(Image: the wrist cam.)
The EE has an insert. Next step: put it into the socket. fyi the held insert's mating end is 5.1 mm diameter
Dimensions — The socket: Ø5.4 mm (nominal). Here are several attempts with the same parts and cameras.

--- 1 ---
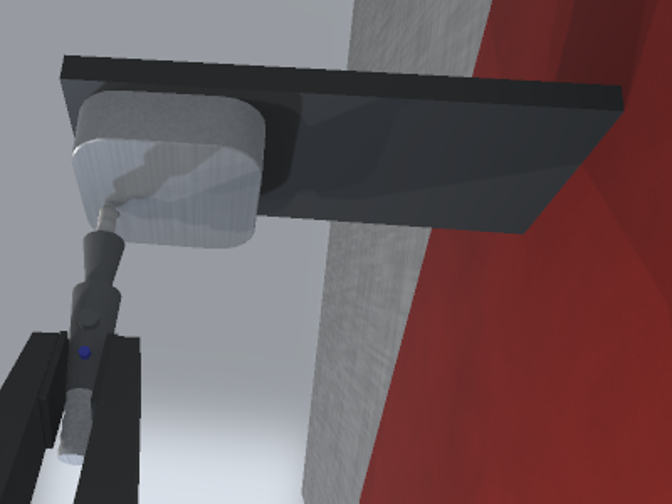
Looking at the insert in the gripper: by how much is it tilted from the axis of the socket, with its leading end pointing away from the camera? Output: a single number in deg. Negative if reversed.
8
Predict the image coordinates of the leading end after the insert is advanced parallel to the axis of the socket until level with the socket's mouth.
(109, 205)
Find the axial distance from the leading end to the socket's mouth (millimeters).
0.4

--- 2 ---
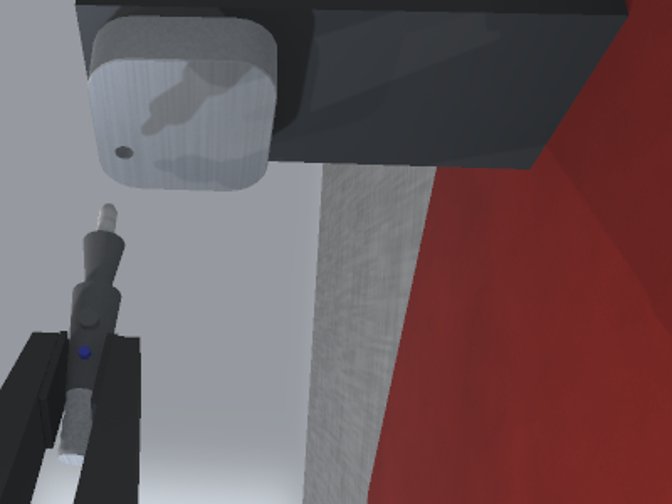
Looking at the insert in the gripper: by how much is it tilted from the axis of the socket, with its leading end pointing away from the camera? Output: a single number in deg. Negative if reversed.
3
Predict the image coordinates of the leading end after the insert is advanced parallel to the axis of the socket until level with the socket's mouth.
(115, 157)
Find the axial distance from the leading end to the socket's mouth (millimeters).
17.5

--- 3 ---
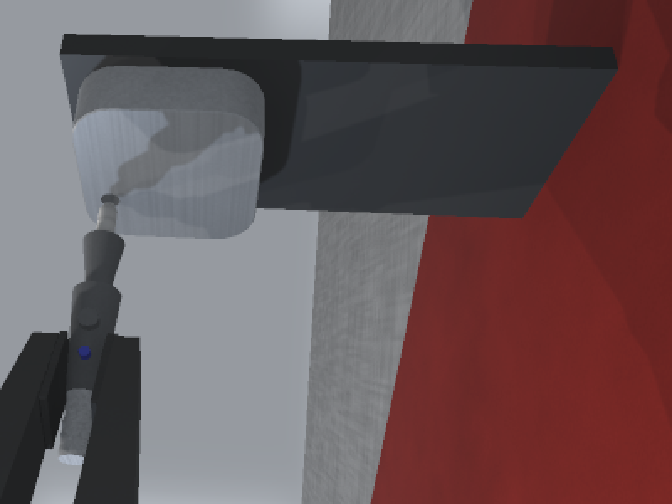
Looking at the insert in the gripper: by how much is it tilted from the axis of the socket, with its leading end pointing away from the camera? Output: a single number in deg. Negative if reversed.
0
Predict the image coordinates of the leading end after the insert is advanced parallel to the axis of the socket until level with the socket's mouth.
(110, 197)
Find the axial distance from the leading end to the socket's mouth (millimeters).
2.9
